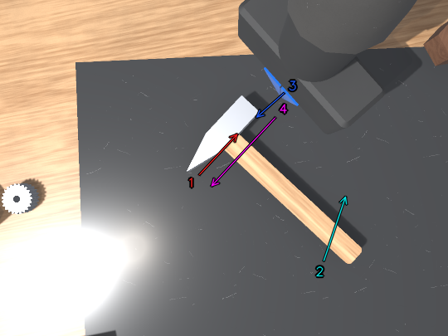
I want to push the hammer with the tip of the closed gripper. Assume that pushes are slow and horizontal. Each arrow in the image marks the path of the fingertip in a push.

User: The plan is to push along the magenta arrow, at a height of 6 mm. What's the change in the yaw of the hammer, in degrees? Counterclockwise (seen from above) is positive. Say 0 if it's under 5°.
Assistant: -62
